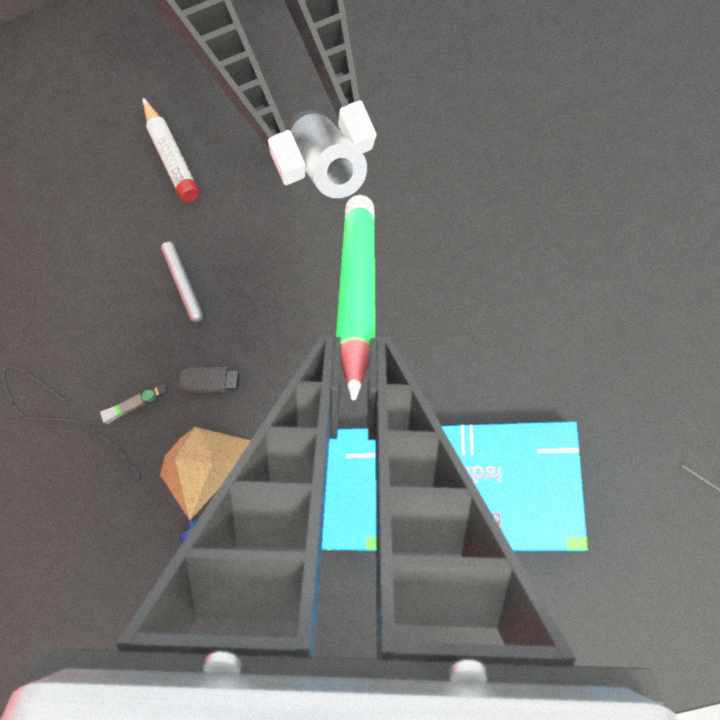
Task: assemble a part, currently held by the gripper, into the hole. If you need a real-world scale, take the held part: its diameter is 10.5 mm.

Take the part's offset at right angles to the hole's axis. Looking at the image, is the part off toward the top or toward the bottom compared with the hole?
It's off toward the bottom of the image.

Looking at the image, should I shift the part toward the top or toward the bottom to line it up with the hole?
Shift it toward the top of the image.

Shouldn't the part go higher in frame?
Yes

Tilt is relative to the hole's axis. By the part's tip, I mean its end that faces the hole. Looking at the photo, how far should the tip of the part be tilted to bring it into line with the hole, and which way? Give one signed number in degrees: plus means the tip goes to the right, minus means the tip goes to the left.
-19°

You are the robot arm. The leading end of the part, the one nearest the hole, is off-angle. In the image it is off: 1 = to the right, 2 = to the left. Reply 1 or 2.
1

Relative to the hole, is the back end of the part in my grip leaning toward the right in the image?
No
